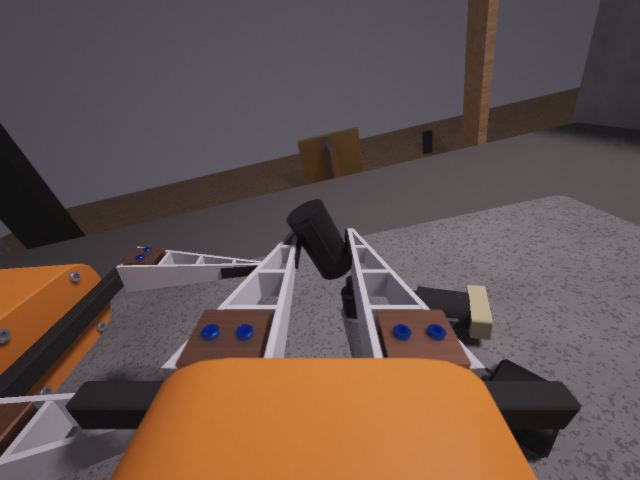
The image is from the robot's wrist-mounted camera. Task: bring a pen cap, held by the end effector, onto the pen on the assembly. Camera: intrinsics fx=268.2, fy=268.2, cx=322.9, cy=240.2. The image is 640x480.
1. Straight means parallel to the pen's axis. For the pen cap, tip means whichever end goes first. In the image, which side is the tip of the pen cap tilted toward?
Right
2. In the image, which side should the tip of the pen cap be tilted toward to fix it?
Left
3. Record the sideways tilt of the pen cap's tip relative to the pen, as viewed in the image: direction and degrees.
Right, 15°
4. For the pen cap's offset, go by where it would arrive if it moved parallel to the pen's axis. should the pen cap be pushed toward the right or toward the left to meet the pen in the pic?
toward the right
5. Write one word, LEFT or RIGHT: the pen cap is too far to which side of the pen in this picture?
LEFT
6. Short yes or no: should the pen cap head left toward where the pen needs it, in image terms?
No
